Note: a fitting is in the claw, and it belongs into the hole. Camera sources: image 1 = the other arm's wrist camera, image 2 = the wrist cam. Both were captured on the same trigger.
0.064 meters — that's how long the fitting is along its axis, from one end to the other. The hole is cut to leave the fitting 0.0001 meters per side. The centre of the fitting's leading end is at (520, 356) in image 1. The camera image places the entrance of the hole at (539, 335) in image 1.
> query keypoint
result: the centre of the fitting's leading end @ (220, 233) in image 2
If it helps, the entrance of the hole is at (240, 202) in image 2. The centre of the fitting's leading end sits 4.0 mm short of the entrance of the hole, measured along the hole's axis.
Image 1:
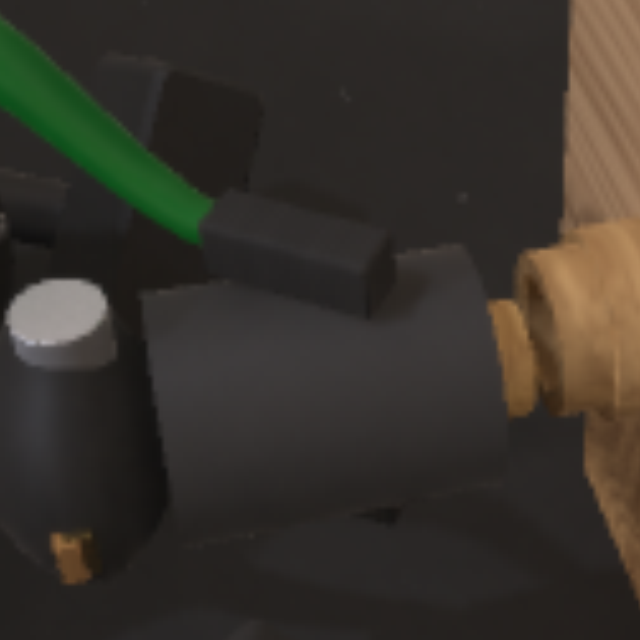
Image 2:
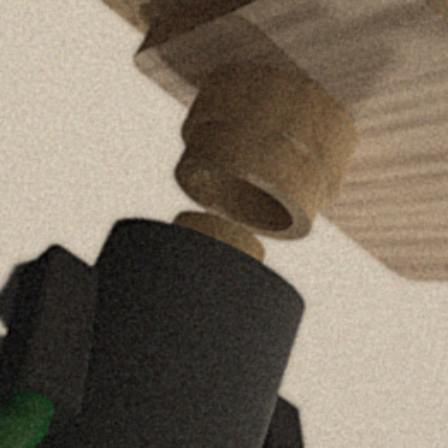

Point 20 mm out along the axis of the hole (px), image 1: (389, 366)
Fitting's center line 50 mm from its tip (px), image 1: (111, 429)
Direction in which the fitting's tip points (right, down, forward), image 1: [0.94, -0.16, 0.29]
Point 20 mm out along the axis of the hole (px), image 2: (183, 330)
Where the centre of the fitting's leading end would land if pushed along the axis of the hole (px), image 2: (230, 210)
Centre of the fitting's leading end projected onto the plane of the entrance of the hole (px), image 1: (550, 350)
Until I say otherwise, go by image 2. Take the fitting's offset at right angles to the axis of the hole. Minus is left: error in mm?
-0.8 mm
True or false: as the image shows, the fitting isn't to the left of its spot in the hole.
False
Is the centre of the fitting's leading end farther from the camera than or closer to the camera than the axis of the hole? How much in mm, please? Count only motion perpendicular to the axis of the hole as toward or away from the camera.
Farther, 5.0 mm
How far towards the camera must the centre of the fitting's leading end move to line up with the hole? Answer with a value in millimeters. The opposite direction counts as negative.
5.0
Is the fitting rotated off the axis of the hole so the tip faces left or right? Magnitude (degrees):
Left, 2 deg
